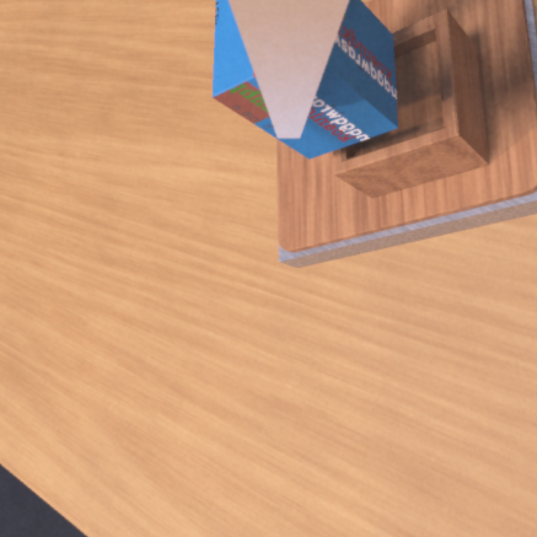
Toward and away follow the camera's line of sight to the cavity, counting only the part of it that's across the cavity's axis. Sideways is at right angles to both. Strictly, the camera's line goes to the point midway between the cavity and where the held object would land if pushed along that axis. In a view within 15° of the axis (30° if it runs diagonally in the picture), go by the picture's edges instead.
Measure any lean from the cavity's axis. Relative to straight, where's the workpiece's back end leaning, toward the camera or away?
It's leaning away from the camera.

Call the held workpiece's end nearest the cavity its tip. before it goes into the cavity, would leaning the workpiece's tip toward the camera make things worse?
yes

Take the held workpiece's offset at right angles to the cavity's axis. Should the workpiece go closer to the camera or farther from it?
Closer

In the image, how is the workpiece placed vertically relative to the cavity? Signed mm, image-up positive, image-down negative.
-6.7 mm

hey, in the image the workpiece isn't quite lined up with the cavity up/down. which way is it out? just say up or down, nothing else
down

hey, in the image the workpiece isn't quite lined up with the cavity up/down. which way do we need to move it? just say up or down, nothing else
up
